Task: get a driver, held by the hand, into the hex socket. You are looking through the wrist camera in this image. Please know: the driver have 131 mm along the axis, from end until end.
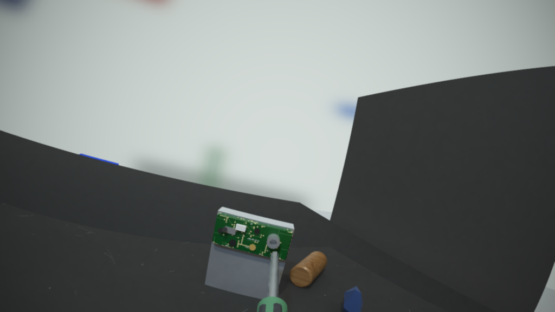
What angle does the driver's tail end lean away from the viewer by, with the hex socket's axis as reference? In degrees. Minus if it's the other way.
0
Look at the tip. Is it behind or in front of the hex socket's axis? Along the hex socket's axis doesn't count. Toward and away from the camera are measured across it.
Behind
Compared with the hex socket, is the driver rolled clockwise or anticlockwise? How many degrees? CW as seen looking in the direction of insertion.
Hard to tell from this view: somewhere between 3° anticlockwise and 39° anticlockwise. I'd look again from closer, or from another side.
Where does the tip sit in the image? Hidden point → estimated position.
[275, 254]
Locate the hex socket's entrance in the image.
[273, 242]
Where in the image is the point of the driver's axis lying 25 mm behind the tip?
[274, 267]
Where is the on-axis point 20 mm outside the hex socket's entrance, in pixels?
[272, 250]
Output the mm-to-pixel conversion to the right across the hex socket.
1.1
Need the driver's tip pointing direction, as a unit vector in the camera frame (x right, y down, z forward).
[0.00, 0.00, 1.00]
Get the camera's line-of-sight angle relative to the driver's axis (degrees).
23
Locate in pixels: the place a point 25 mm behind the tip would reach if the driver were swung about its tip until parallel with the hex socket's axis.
[274, 267]
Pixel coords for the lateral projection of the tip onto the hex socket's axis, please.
[272, 252]
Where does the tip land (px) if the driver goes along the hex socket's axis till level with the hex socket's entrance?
[275, 244]
